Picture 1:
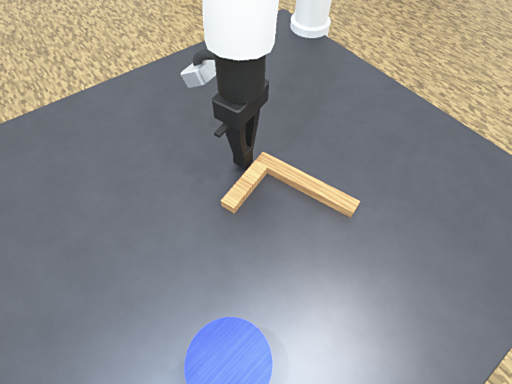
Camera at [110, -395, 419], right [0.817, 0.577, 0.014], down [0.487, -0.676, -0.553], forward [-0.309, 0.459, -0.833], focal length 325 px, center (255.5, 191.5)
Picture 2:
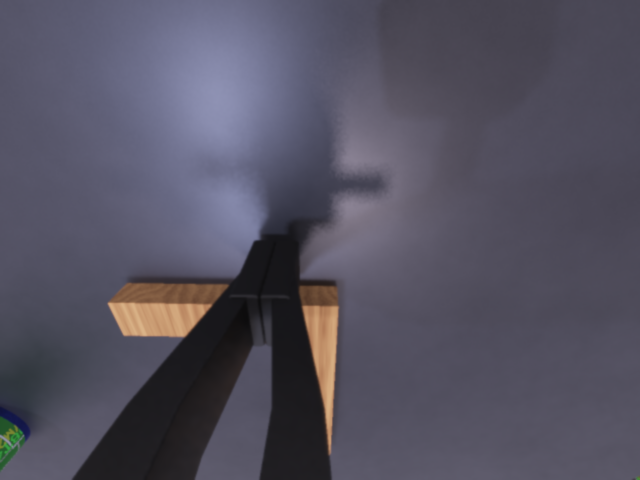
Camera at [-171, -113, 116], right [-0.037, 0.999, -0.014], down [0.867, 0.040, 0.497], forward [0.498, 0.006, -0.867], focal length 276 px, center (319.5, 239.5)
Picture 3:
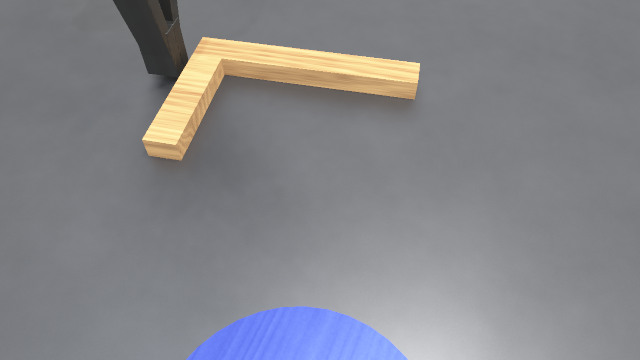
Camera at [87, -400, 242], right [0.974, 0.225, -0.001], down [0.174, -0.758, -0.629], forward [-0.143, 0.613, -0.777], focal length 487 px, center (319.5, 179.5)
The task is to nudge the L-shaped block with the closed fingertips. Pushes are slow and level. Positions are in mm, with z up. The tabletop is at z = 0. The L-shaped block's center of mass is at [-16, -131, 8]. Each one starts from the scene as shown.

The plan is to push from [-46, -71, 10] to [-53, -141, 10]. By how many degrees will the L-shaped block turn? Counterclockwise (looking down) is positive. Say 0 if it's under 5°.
25

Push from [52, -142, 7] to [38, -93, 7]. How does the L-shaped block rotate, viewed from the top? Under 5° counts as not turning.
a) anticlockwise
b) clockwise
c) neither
a

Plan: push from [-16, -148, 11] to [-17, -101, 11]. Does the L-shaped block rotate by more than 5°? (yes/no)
no

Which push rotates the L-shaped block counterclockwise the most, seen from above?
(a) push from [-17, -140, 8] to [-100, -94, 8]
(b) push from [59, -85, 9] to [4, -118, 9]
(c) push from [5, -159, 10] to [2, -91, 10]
(c)

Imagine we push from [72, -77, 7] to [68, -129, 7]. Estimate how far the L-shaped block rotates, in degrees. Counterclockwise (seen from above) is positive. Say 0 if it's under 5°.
-20

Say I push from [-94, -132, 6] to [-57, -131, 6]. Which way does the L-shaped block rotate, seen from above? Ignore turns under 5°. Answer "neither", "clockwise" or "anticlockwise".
neither

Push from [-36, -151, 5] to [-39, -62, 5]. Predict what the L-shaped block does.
It slides, and turns clockwise by about 30° (seen from above).

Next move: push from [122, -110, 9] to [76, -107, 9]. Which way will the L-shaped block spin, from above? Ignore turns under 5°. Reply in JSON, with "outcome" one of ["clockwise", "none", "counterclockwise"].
{"outcome": "none"}
